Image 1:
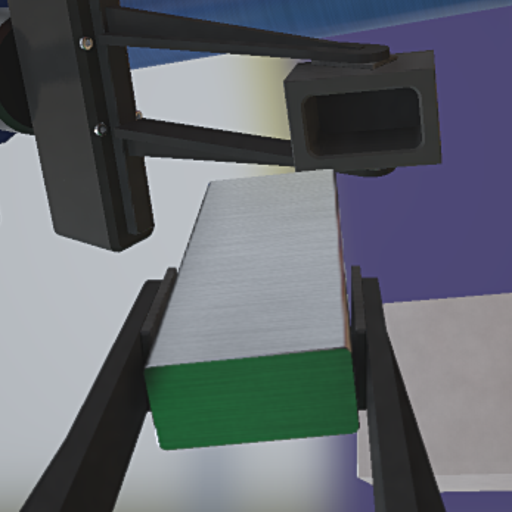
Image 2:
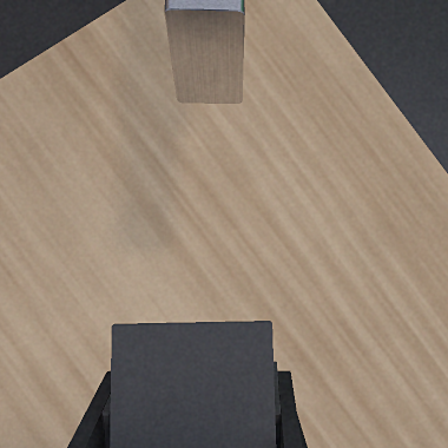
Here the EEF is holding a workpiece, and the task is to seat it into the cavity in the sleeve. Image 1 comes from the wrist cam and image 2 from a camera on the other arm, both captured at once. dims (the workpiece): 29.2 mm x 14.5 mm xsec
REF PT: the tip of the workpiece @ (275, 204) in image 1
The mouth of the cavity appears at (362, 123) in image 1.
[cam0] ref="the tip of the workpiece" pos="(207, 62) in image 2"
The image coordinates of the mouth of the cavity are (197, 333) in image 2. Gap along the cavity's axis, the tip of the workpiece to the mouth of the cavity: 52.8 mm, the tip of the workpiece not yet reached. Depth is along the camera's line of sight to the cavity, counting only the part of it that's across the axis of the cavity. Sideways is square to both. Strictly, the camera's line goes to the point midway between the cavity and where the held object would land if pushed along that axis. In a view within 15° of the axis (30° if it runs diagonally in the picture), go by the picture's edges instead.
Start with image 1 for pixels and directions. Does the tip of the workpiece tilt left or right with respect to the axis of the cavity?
left
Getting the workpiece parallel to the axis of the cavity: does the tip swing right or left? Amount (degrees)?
7.7° right
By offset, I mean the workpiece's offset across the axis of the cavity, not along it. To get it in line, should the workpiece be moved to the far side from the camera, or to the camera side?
To the camera side, 10.4 mm.
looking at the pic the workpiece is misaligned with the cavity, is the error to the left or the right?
to the left
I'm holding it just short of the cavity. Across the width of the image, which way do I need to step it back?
To the right.
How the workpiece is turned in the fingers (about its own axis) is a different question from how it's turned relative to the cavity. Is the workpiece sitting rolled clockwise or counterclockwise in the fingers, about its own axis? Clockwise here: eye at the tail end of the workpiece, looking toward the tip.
counterclockwise
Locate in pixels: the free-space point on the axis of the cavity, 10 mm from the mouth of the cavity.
(359, 132)
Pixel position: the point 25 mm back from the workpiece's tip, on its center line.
(269, 251)
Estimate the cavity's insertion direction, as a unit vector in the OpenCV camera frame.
[0.14, -0.31, 0.94]
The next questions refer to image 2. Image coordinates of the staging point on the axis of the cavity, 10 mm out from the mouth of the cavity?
(196, 286)
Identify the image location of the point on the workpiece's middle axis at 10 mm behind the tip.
(208, 20)
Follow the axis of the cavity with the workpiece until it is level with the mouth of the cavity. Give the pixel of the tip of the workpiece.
(211, 324)
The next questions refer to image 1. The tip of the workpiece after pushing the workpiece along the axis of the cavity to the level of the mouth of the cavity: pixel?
(307, 138)
